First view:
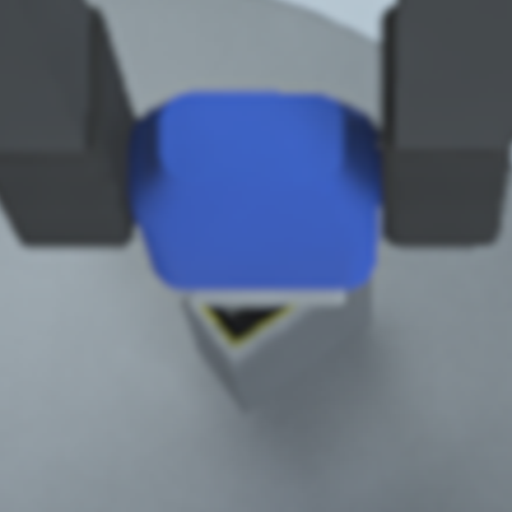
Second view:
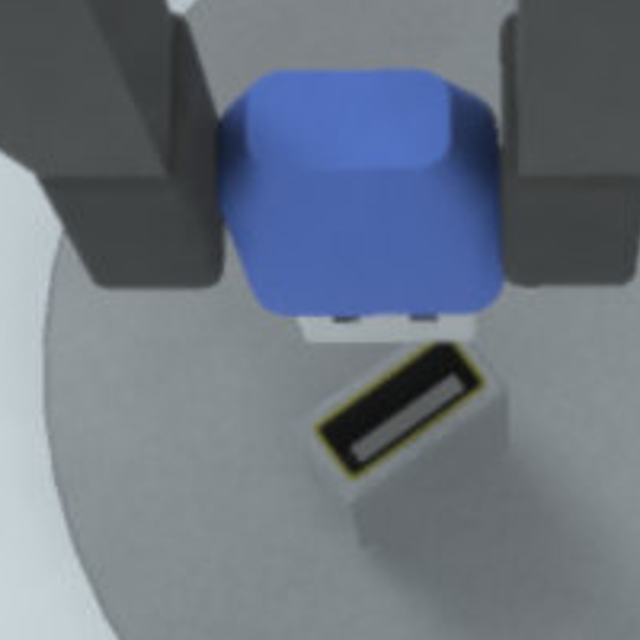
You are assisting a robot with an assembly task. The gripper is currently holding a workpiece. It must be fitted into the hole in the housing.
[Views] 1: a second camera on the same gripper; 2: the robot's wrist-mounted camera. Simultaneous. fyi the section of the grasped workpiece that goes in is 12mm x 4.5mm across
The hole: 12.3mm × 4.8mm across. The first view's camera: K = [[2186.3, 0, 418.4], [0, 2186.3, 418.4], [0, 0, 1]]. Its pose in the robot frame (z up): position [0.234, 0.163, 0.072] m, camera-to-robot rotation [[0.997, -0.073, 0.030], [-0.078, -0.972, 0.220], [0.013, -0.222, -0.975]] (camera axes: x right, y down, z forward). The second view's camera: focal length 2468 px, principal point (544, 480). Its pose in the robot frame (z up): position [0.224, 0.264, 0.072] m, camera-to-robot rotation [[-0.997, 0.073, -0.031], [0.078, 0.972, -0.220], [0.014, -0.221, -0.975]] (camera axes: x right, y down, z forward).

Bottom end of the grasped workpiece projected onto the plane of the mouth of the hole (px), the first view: (277, 321)
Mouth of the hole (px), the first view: (276, 282)
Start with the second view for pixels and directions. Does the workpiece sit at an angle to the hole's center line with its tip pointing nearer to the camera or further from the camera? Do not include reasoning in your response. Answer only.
Nearer
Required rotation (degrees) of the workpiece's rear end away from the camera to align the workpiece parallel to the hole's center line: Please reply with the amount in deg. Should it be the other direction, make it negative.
-2
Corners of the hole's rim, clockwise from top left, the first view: (201, 302), (317, 220), (350, 262), (234, 345)
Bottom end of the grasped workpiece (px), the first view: (269, 277)
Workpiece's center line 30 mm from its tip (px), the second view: (355, 152)
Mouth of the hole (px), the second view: (400, 406)
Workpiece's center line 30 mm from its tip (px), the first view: (254, 161)
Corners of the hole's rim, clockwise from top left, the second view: (315, 428), (446, 335), (484, 383), (352, 478)
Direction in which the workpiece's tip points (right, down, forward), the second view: [0.01, 0.25, 0.97]
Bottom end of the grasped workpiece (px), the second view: (390, 312)
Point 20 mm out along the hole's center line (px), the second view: (387, 332)
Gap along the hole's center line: 13 mm
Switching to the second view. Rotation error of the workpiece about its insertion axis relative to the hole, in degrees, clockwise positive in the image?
+36
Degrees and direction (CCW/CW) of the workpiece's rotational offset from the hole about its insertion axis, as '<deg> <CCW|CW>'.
36 CW
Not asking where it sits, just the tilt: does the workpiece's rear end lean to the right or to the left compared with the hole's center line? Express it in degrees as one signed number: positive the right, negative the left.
-1
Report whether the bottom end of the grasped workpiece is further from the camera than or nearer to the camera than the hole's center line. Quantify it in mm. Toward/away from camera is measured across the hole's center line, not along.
Further, 3 mm
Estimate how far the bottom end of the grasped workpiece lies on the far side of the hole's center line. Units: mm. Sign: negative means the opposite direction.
3
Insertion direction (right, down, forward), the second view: [-0.01, 0.22, 0.98]
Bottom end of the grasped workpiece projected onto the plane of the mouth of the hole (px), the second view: (398, 362)
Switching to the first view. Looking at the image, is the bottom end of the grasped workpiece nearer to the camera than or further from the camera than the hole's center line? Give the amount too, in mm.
Nearer, 3 mm
